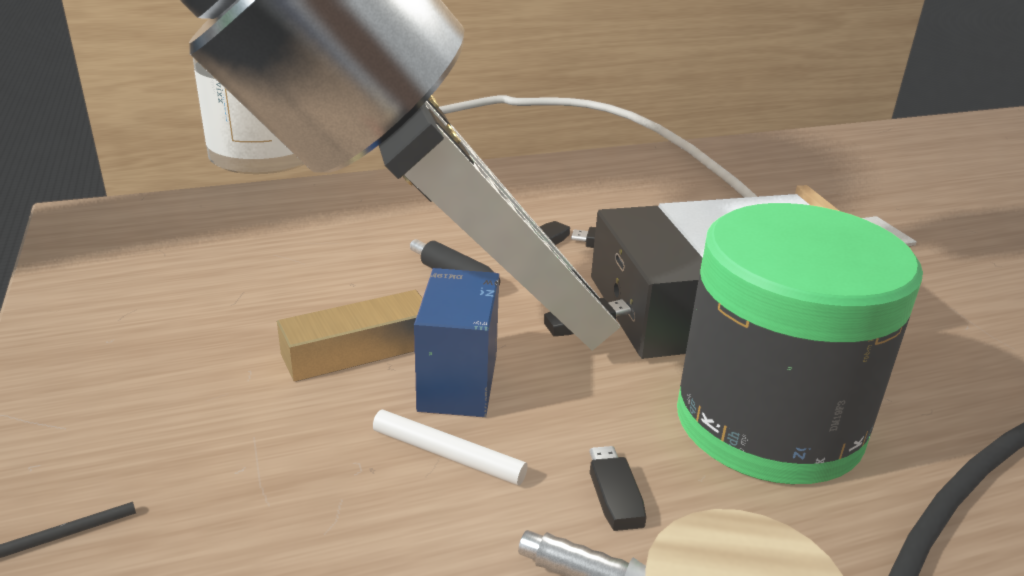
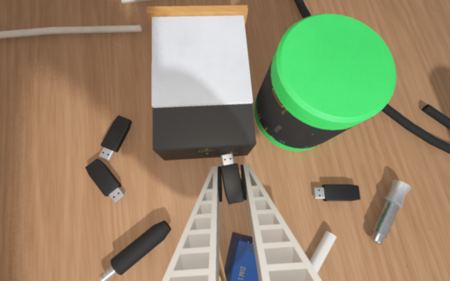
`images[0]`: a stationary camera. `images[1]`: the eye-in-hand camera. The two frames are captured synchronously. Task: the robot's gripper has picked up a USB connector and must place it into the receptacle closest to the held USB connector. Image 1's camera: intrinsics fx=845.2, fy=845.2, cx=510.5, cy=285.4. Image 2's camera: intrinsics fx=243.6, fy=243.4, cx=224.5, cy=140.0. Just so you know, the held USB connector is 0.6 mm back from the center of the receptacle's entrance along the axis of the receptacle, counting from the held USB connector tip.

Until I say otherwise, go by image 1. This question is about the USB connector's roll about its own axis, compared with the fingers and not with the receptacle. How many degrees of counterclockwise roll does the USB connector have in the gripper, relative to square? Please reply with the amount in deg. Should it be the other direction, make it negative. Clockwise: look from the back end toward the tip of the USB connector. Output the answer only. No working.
-4
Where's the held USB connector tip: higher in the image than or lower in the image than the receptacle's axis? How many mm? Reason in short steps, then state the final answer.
Tip at (626, 306), receptacle at (630, 311)
Gap along the axis ≈ 0.6 mm
Pushed straight in, it lands at (628, 306)
Its miss has a component of 5.9 px up in the image
Scale that way ≈ 2.68 px/mm
Offset = 5.9 / 2.68 = 2.2 mm
Final answer: 2.2 mm higher
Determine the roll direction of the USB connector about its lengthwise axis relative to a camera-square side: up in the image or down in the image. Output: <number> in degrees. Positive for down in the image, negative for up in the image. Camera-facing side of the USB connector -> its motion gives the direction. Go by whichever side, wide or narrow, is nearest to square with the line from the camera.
35
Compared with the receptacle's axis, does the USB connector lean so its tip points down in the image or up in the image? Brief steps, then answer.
Tip at (626, 306)
30 mm back along its center line: (552, 324)
If it were straight, that would be at (549, 313)
The difference has a component of 11.0 px down in the image
At about 2.73 px/mm, that's 11.0 / 2.73 = 4.0 mm
Its back end leans asin(4.0 / 30) = 8° that way, so its tip points up in the image
Final answer: up
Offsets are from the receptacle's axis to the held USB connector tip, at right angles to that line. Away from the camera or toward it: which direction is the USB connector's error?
Away from the camera.
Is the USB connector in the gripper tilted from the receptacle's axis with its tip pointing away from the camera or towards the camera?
away
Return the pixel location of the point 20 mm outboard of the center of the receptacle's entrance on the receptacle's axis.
(579, 316)
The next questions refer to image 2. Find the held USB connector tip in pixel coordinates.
(226, 154)
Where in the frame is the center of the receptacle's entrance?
(230, 153)
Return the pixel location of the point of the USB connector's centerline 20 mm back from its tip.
(232, 184)
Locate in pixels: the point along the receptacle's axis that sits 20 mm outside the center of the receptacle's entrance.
(233, 184)
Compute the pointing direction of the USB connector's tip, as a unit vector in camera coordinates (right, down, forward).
[-0.19, -0.97, 0.16]
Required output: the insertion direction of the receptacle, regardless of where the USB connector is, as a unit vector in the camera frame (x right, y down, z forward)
[-0.07, -0.97, 0.25]
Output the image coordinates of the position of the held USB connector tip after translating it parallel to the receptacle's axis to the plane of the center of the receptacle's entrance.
(226, 153)
